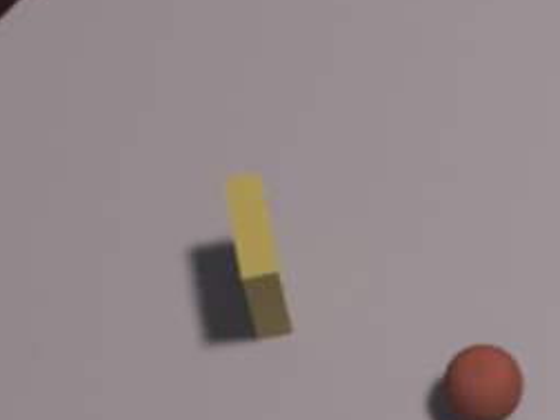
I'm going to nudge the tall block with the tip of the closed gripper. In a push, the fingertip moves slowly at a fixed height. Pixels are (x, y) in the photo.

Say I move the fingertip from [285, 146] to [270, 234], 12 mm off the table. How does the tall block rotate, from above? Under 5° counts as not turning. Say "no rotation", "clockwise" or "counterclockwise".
no rotation
